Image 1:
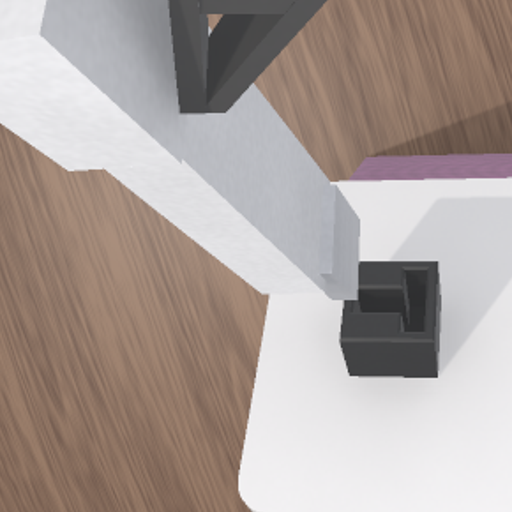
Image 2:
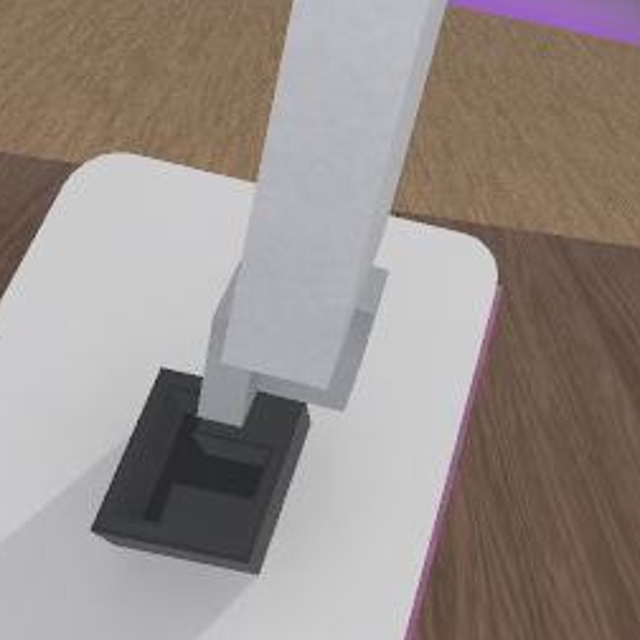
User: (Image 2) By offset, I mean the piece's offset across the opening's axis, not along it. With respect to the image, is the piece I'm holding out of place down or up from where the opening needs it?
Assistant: up

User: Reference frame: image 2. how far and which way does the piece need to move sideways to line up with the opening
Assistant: 7.9 mm left

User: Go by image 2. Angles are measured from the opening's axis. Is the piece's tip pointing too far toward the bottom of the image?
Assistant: Yes

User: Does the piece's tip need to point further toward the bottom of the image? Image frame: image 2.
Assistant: No

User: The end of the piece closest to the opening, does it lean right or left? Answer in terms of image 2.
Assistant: It leans left.

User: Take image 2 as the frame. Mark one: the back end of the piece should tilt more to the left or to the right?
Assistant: left
